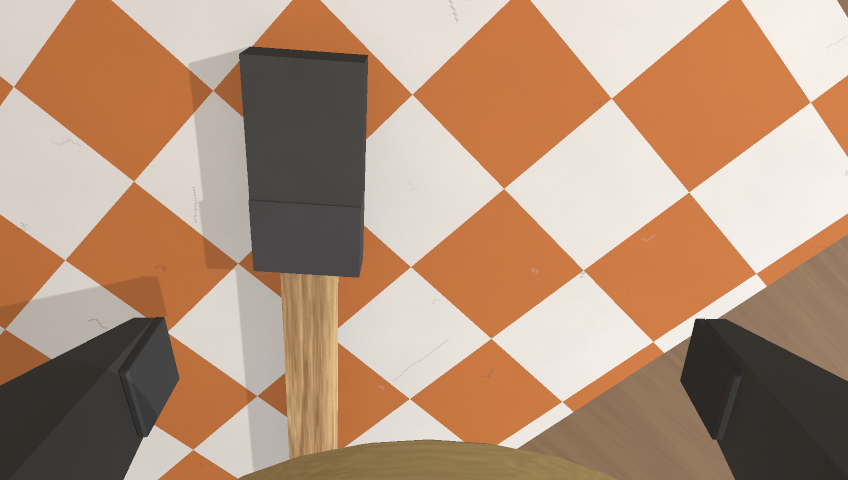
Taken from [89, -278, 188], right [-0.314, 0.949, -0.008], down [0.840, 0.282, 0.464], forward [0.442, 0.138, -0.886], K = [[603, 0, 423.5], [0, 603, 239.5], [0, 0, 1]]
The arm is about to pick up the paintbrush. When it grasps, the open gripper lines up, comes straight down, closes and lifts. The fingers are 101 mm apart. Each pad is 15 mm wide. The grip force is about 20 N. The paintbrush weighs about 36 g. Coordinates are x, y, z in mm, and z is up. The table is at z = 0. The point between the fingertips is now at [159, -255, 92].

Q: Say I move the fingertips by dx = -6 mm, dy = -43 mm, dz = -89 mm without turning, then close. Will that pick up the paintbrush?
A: Yes.
